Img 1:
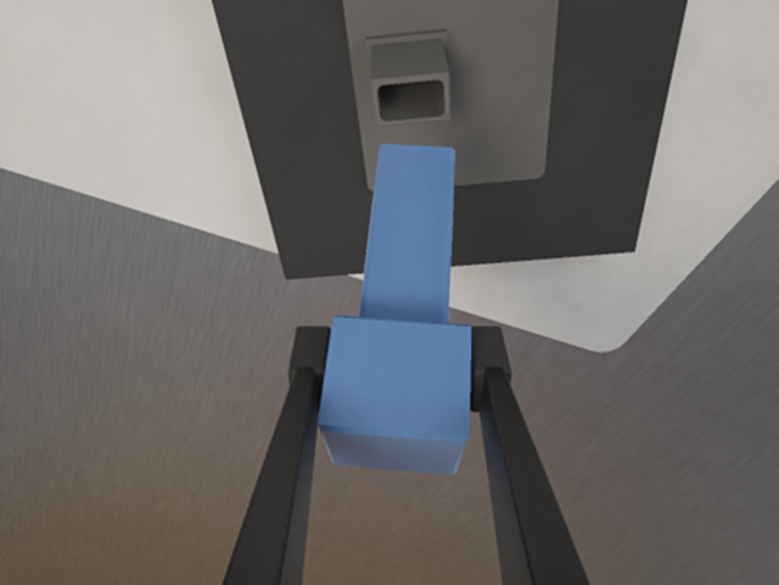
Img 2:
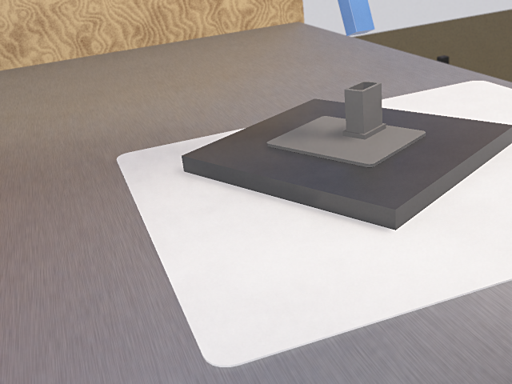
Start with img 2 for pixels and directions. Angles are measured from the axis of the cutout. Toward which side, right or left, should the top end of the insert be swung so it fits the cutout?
right

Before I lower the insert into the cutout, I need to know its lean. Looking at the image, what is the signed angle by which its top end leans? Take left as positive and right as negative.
12°

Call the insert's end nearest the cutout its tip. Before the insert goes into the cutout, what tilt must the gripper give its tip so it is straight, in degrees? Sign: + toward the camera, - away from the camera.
-17°

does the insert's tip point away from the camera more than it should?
no

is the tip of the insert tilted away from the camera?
no
